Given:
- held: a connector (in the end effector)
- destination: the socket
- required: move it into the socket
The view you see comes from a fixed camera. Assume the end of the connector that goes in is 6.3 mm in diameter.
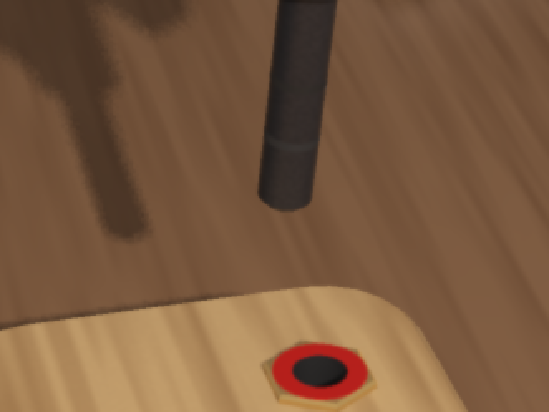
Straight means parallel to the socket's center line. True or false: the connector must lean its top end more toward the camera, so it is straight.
False
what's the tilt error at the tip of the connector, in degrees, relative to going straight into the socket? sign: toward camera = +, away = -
-3°
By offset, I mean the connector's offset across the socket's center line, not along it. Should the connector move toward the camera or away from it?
toward
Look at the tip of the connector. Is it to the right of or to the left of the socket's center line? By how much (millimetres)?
Left, 4.9 mm
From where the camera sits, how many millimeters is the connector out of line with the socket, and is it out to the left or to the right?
4.9 mm, to the left
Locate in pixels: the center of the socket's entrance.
[319, 371]
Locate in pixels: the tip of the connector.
[284, 200]
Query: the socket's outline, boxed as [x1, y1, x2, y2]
[292, 355, 347, 388]
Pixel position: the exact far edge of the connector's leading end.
[284, 190]
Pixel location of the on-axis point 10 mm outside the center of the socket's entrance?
[322, 304]
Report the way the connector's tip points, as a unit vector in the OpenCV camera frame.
[-0.18, 0.76, 0.62]
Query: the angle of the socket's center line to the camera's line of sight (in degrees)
54°
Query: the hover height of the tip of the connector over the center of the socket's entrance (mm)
23.4 mm
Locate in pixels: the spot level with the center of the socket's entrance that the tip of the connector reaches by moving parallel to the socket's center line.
[279, 363]
